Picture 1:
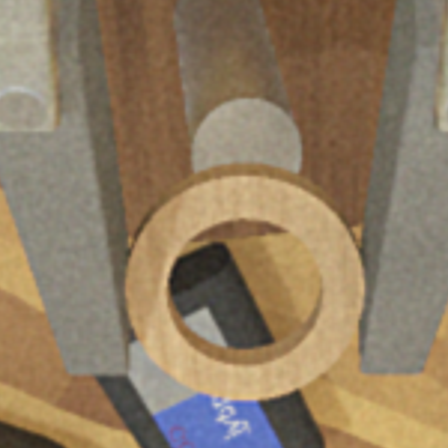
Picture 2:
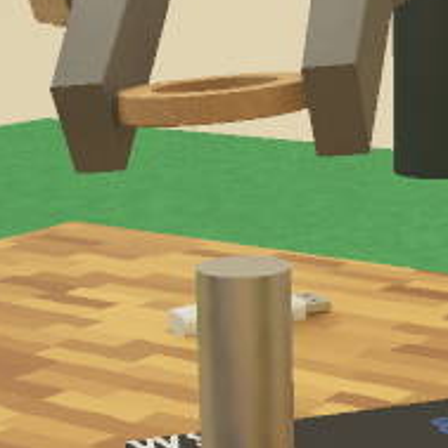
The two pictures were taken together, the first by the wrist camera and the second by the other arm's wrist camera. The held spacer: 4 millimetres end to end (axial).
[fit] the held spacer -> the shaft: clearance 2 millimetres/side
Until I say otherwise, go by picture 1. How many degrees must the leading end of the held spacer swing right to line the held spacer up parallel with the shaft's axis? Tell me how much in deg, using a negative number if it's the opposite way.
-4

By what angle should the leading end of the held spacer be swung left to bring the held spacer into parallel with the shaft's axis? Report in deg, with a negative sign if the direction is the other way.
4

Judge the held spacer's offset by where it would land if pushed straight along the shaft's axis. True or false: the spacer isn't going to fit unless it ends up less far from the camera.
True

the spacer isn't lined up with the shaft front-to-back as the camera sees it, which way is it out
back, away from the camera

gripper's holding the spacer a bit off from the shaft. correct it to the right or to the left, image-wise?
to the right

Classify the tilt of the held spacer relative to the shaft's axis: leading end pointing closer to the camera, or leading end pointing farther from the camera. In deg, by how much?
farther, 1°
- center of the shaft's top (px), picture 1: (246, 155)
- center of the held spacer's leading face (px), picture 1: (244, 279)
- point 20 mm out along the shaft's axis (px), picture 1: (260, 221)
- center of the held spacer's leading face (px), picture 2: (217, 112)
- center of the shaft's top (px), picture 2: (243, 266)
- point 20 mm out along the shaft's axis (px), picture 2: (240, 134)
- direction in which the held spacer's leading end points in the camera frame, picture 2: [0.09, 0.98, 0.17]
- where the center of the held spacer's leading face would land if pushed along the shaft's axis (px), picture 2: (222, 274)
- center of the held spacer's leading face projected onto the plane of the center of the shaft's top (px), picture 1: (230, 196)

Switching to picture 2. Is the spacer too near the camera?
Yes

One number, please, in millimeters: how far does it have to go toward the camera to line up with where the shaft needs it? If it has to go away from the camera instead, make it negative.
-4.8 mm
